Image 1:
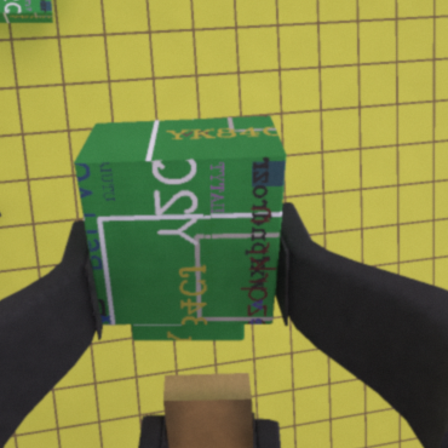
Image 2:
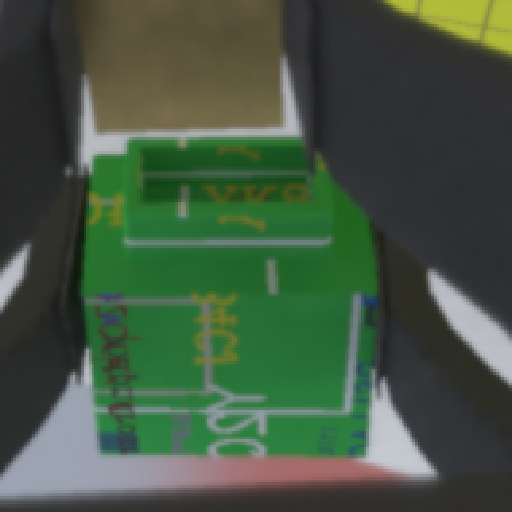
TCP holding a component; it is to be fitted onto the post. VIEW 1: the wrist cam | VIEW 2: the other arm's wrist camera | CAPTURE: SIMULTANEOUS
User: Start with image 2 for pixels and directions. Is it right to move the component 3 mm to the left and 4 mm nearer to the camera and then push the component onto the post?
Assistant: No. Tilt the component's back end 2.1° to the right, pivoting on its leading end. Then make that move, and push it straight on.

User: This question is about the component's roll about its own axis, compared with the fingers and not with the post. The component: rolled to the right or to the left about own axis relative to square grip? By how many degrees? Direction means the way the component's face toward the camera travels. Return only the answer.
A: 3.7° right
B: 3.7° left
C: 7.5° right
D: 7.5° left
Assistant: A
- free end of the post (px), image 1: (206, 386)
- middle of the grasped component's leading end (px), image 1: (188, 323)
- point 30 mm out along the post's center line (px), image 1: (198, 282)
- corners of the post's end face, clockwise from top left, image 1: (164, 375), (248, 372), (252, 399), (163, 401)
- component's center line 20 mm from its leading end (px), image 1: (184, 249)
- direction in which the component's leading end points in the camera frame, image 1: [0.07, 0.88, 0.46]
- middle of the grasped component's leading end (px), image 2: (225, 173)
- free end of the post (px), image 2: (189, 103)
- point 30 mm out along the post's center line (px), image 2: (205, 270)
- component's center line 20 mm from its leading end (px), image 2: (227, 274)
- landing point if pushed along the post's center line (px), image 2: (218, 78)
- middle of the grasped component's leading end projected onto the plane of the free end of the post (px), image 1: (192, 375)

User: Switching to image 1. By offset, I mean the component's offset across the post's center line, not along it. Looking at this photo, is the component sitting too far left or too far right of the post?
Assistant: It's sitting too far left.

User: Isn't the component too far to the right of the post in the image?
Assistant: No
